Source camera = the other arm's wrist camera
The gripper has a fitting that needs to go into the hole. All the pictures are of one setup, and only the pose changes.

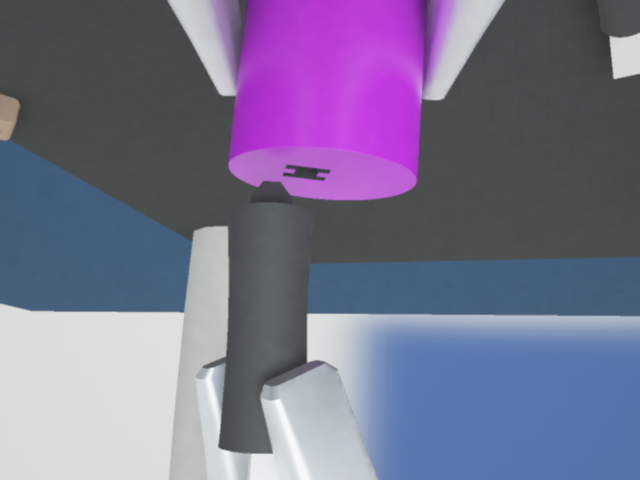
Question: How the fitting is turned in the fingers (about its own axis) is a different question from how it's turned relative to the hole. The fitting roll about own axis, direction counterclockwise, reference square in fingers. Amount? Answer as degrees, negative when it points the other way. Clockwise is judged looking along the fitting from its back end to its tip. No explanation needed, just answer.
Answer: 31
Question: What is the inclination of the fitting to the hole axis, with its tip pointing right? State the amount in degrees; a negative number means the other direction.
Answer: -4
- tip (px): [271, 183]
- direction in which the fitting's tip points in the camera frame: [0.01, -0.98, 0.20]

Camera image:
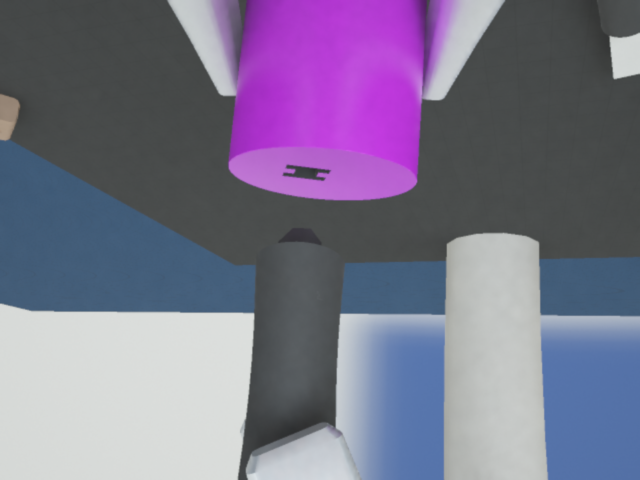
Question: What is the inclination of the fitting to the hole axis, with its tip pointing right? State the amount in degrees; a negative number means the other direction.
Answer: -1
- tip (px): [302, 231]
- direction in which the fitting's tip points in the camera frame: [0.04, -0.91, 0.41]

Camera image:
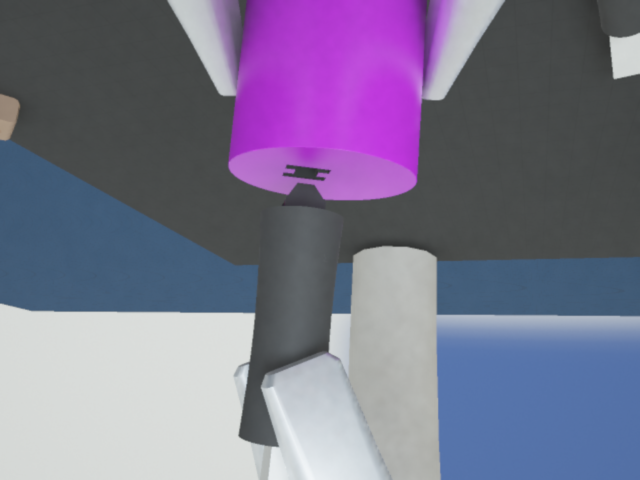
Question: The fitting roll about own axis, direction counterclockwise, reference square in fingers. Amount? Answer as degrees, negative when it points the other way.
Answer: 10
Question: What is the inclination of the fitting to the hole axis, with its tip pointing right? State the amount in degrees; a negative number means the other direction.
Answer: 0
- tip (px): [304, 185]
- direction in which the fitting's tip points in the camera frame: [0.08, -0.98, 0.16]

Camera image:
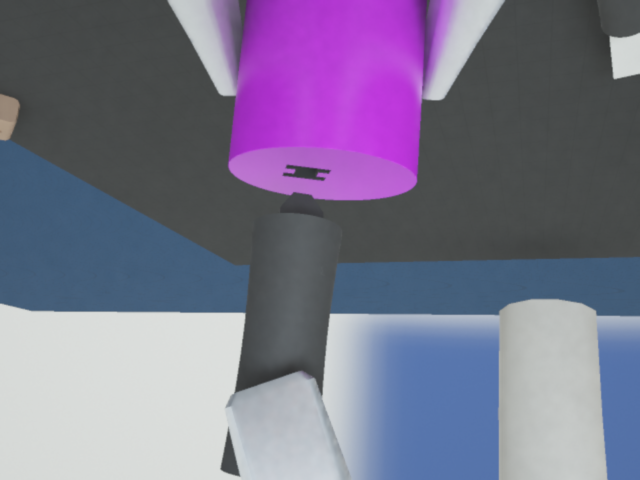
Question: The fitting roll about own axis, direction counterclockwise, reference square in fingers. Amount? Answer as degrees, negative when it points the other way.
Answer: -8
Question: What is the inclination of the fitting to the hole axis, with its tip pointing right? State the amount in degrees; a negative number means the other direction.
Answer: 1
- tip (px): [301, 195]
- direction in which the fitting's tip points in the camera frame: [0.10, -0.96, 0.25]

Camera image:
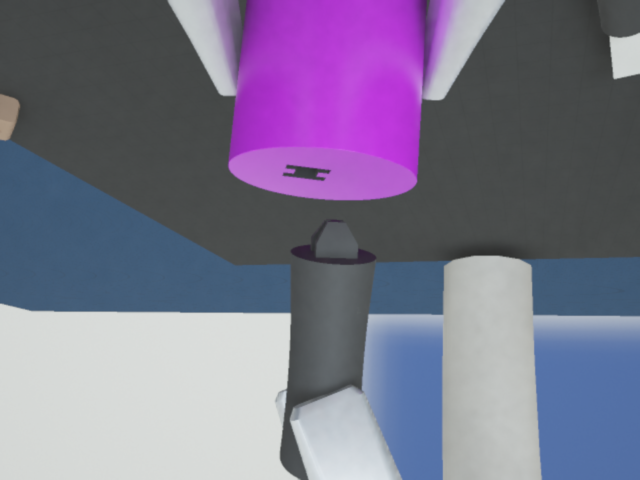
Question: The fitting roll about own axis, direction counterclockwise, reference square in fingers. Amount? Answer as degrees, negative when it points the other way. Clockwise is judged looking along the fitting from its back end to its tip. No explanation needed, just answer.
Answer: 1
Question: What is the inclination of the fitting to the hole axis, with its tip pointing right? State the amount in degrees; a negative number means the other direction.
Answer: -1
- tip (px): [335, 220]
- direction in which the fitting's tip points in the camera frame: [0.06, -0.98, -0.17]

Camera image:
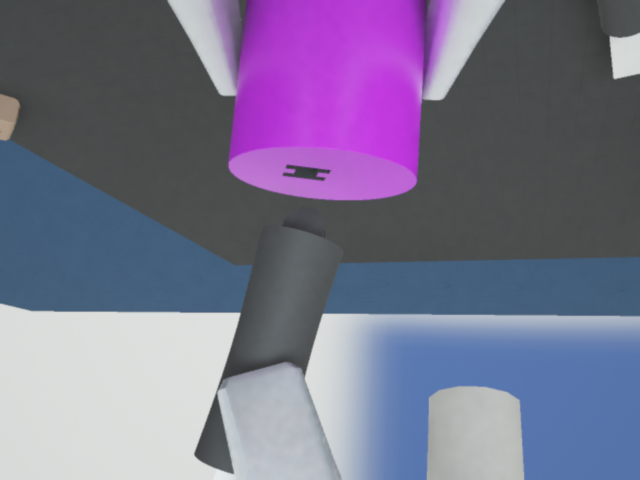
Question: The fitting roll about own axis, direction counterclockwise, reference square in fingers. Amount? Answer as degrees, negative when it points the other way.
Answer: 10
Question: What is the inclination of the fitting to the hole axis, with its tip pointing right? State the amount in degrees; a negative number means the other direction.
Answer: 11
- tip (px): [311, 210]
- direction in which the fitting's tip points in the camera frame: [0.26, -0.95, 0.19]

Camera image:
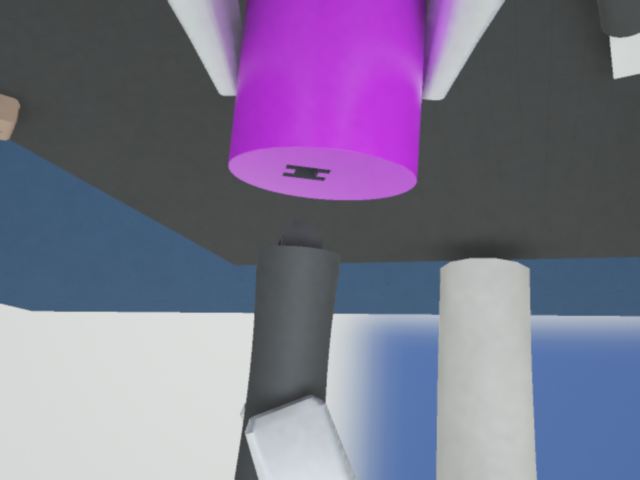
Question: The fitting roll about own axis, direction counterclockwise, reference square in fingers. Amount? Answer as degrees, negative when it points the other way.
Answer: 0
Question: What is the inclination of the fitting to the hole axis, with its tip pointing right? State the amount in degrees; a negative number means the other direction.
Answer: 0
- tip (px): [301, 222]
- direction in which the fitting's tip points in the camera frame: [0.08, -0.98, 0.17]
